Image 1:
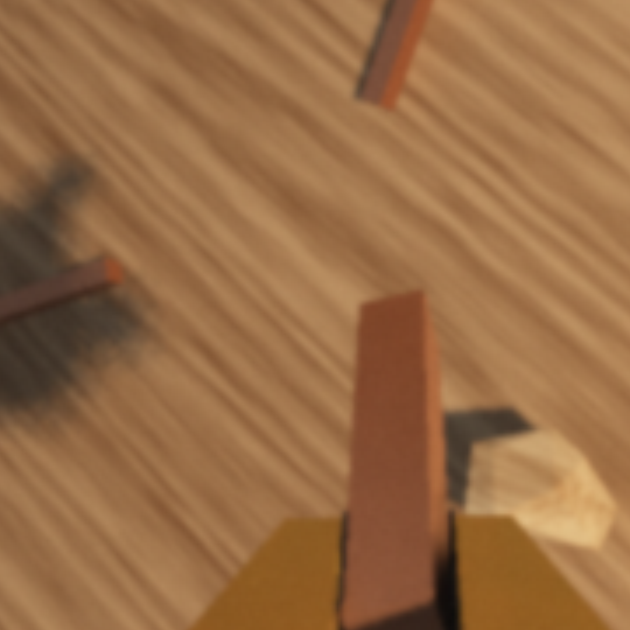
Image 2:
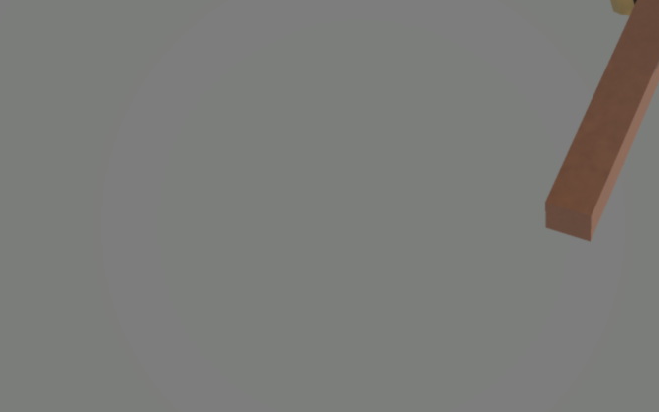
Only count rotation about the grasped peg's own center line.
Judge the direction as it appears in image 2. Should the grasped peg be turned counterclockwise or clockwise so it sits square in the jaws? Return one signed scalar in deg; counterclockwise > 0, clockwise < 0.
+13.2
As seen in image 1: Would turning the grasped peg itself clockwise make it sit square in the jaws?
Yes
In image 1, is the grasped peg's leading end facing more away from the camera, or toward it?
Away
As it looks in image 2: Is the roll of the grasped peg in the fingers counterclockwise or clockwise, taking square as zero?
Clockwise
